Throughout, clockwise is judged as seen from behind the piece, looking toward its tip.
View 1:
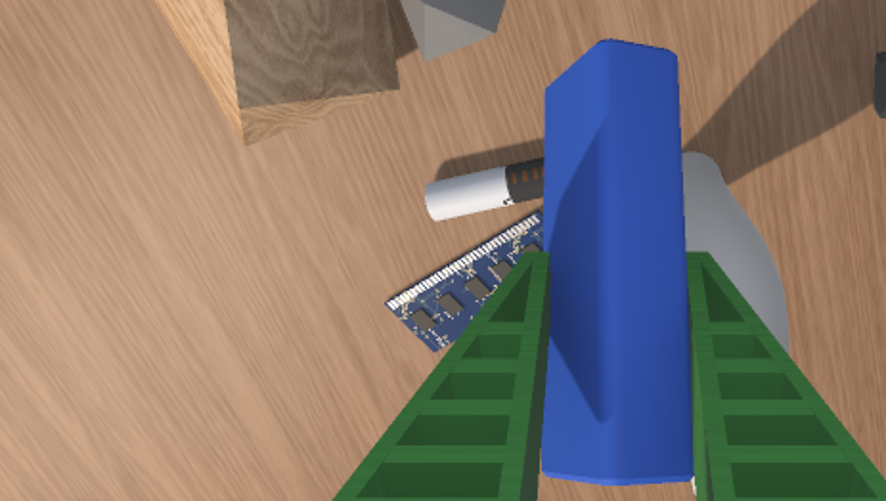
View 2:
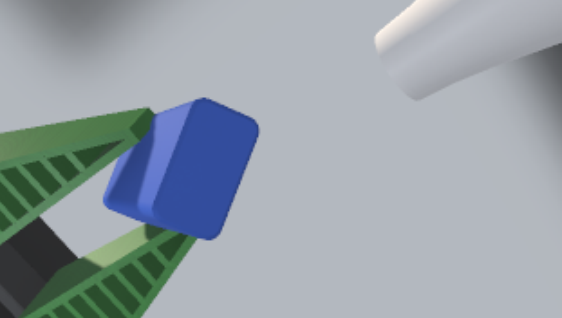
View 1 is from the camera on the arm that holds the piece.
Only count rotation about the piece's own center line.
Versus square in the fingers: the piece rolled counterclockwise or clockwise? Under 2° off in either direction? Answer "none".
clockwise
